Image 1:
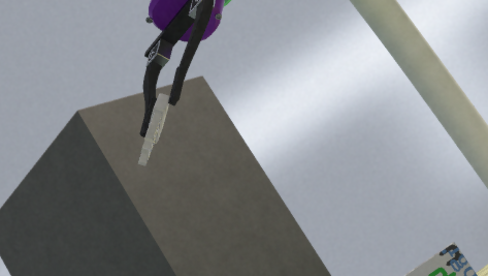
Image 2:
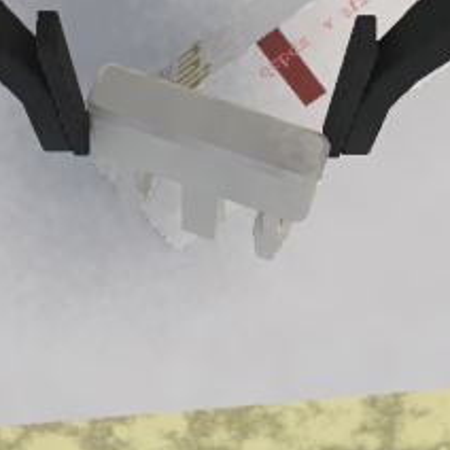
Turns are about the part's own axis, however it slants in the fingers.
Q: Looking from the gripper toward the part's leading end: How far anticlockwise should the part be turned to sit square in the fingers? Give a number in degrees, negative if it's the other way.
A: 19

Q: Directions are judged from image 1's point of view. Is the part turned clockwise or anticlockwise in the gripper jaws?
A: Anticlockwise

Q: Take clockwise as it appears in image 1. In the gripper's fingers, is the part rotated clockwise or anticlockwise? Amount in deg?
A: Anticlockwise, 19°

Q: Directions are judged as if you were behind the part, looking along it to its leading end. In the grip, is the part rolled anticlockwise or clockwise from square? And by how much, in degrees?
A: Clockwise, 19°
